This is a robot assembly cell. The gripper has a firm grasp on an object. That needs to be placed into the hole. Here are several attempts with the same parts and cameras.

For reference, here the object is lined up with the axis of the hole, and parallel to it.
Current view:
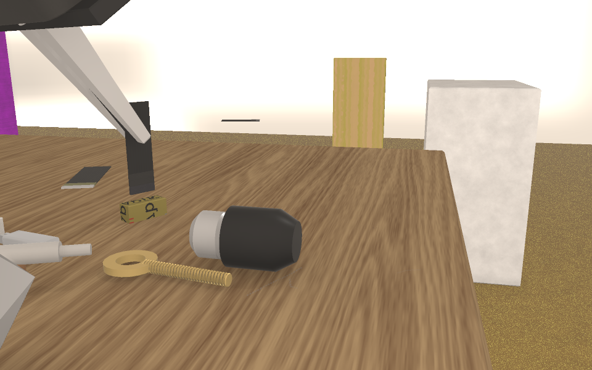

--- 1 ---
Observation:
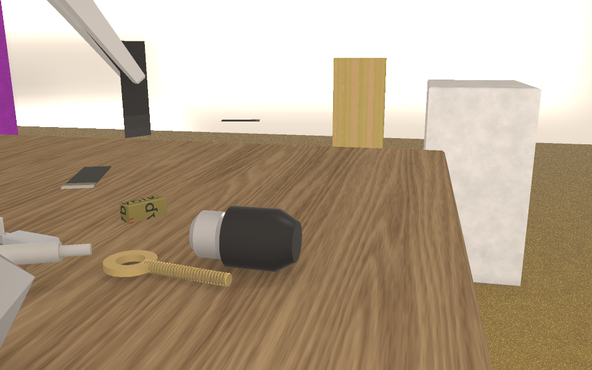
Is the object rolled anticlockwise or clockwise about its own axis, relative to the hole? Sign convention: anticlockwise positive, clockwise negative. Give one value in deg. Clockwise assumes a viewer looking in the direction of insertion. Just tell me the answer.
0
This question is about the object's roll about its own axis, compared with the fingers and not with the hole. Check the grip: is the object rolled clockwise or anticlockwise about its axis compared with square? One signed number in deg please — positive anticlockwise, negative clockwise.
9
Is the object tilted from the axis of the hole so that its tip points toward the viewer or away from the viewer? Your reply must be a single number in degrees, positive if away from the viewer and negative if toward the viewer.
0
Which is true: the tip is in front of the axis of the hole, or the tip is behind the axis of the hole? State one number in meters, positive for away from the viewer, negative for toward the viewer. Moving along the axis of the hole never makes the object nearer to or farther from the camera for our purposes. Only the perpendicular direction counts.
0.0000
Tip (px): (138, 136)
